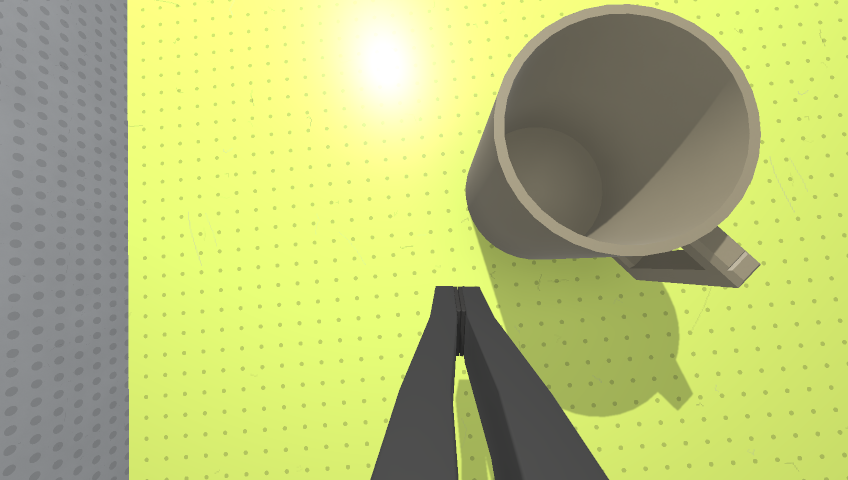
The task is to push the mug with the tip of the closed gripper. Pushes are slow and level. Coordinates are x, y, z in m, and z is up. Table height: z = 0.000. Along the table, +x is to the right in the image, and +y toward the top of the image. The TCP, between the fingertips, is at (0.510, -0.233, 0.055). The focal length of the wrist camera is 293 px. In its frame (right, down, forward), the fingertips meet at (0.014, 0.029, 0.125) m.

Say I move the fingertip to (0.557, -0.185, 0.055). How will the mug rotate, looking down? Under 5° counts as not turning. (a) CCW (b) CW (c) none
c
